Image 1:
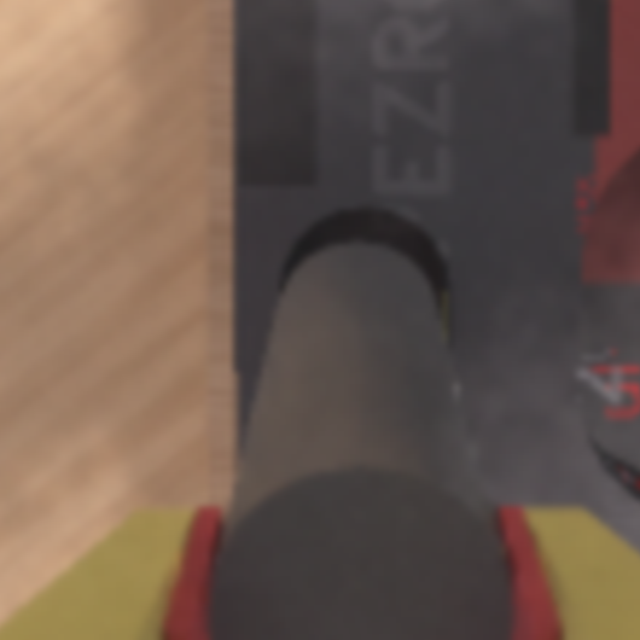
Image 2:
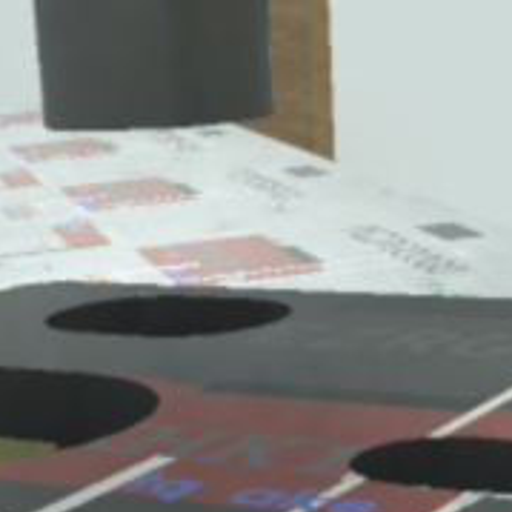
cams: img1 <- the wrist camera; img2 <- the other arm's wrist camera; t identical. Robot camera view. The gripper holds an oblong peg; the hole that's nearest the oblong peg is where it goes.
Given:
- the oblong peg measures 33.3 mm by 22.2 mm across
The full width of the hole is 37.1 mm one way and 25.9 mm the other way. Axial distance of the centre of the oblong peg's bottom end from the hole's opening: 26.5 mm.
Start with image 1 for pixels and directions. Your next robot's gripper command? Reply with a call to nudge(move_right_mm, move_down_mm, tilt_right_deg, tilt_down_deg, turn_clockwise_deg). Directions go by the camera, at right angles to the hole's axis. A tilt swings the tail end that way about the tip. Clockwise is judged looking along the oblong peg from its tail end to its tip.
nudge(1.3, -0.1, 0, 0, 0)
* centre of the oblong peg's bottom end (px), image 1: (357, 361)
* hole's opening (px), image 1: (365, 328)
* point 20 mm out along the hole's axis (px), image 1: (366, 352)
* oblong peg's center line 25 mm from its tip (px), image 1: (357, 399)
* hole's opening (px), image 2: (166, 315)
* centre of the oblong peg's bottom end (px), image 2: (157, 120)
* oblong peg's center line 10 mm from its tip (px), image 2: (152, 43)
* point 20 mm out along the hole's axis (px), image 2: (156, 170)
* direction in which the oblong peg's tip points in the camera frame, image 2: [0.09, 0.92, 0.37]
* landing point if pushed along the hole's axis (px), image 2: (171, 313)
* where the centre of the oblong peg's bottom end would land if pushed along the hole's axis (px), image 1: (356, 328)
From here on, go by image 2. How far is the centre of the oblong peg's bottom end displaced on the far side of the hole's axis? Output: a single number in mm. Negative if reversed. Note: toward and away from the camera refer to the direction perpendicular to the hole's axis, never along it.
1.1
